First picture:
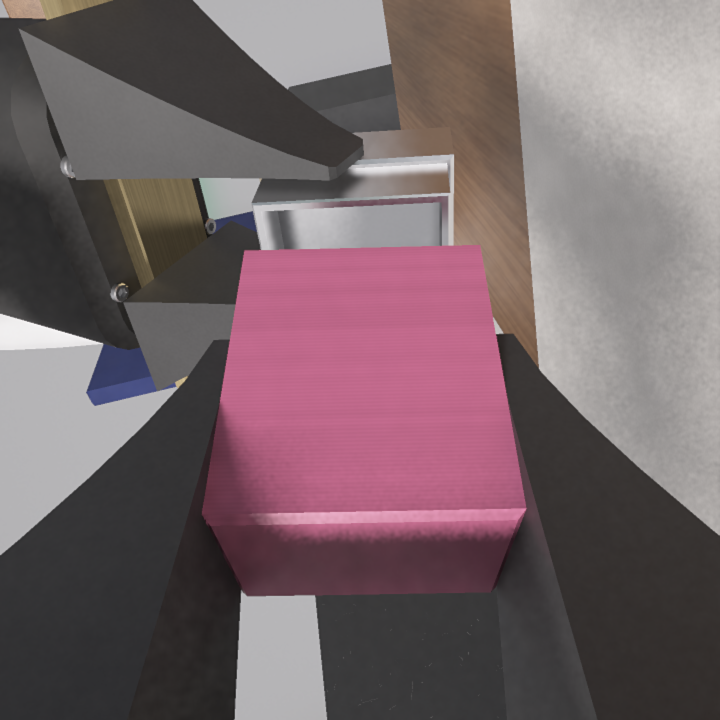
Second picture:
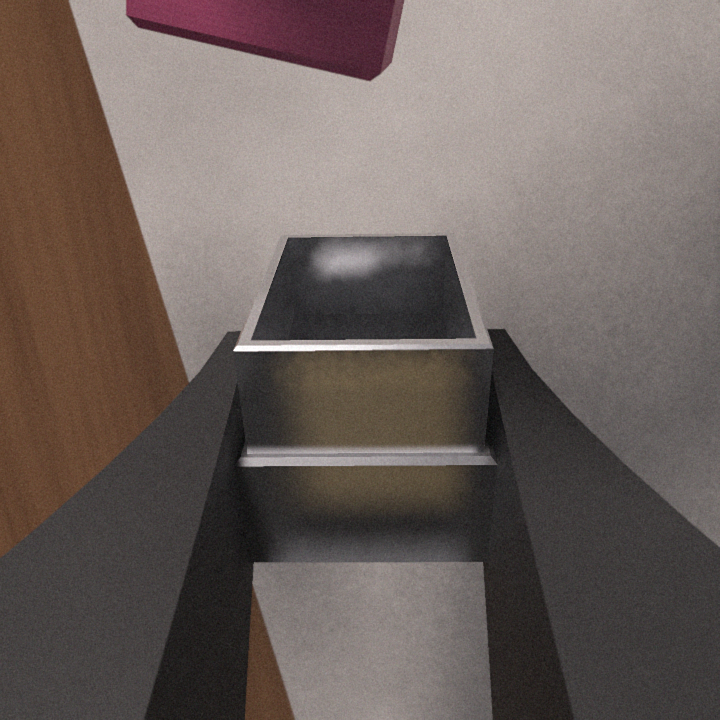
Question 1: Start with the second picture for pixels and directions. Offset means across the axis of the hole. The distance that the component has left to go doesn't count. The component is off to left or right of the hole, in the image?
Left
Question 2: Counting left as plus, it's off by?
9.1 mm
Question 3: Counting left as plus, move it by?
-9.1 mm
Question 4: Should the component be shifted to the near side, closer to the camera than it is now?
Yes
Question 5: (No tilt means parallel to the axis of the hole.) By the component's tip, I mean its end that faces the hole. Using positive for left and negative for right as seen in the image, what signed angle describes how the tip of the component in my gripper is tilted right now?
13°
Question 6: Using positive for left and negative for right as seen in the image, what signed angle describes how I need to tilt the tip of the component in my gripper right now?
-13°
